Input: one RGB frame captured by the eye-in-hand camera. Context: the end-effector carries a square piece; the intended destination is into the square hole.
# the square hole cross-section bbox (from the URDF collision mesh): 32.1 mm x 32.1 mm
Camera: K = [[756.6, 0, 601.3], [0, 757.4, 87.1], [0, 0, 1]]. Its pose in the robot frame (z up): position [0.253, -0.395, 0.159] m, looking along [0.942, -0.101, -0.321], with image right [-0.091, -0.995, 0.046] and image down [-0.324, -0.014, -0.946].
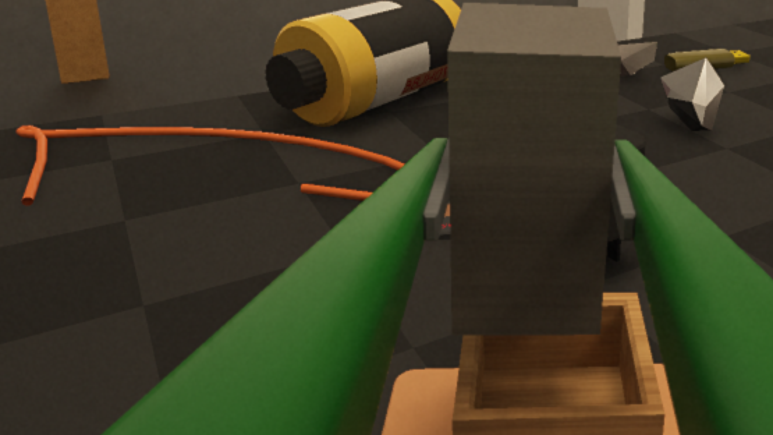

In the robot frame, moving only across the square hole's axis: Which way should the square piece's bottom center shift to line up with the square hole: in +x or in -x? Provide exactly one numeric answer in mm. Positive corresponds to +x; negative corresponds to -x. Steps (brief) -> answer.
Move right ≈ 6.3 mm, along [-0.03, -1.00, 0.00]
Move away from the camera ≈ -3.1 mm, along [1.00, -0.03, 0.00]
x: 6.3 × -0.03 + -3.1 × 1.0 = -3.3 mm
=> -3.3

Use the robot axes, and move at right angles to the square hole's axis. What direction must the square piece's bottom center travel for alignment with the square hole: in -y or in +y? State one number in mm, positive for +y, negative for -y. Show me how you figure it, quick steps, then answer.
Move right ≈ 6.3 mm, along [-0.03, -1.00, 0.00]
Move away from the camera ≈ -3.1 mm, along [1.00, -0.03, 0.00]
y: 6.3 × -1.0 + -3.1 × -0.03 = -6.2 mm
=> -6.2

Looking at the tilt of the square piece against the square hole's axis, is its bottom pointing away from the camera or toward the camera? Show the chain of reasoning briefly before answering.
Bottom at (527, 288)
50 mm back along its center line: (534, 63)
If it were straight, that would be at (531, 58)
The difference has a component of 4.8 px toward the camera
At about 1.58 px/mm, that's 4.8 / 1.58 = 3.0 mm
Its upper end leans asin(3.0 / 50) = 3° that way, so its bottom points away from the camera
=> away

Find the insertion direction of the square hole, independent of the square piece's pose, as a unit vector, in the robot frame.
[0.00, 0.00, -1.00]

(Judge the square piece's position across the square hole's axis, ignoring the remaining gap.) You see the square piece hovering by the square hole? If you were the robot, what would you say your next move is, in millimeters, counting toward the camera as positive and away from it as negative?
+3.1 mm

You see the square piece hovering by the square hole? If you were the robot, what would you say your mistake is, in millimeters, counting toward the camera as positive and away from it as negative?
-3.1 mm

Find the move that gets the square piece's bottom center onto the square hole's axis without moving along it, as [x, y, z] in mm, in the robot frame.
[-3.3, -6.2, 0.0]

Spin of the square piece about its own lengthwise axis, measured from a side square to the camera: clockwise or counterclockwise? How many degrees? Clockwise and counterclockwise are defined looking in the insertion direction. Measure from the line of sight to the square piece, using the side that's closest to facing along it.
0°

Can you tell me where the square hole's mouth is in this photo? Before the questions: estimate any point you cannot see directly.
(556, 348)

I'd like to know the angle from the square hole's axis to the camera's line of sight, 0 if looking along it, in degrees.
52°

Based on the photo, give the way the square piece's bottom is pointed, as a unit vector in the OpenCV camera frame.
[-0.06, 0.92, 0.38]

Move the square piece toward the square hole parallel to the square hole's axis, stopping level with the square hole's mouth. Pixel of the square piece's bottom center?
(526, 338)

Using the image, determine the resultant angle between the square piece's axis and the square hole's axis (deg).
4°
